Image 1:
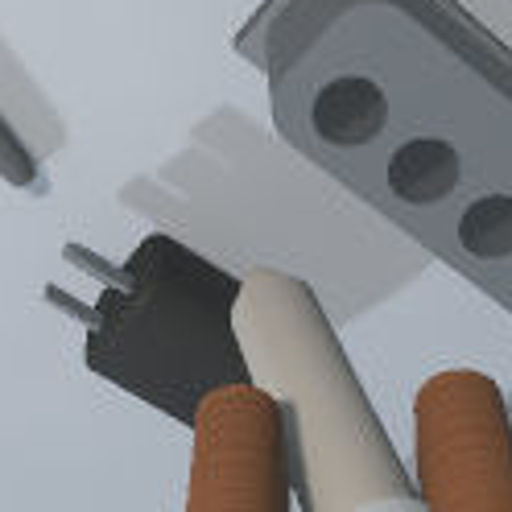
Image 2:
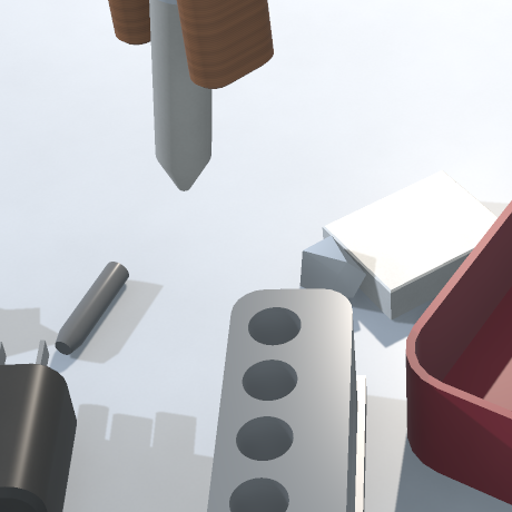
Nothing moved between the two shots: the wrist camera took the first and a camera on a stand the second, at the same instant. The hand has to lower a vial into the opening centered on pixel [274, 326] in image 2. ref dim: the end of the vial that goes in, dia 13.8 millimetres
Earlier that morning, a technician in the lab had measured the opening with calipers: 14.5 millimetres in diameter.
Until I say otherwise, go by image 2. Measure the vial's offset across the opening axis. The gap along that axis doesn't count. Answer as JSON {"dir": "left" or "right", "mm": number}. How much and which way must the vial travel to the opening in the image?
{"dir": "right", "mm": 18.4}

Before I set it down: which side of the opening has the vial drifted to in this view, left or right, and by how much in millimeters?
Left, 18.4 millimeters

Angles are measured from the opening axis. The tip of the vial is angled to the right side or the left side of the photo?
It is angled to the left side.

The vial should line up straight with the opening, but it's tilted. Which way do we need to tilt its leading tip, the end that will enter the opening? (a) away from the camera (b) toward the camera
b

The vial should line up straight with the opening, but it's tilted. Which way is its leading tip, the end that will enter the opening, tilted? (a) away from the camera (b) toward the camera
a

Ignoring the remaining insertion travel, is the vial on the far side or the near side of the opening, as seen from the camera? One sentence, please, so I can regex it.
It is on the far side.

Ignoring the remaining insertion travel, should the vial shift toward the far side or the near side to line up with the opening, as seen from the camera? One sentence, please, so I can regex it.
It should shift toward the near side.

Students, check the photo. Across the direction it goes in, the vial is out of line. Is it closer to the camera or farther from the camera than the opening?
Farther
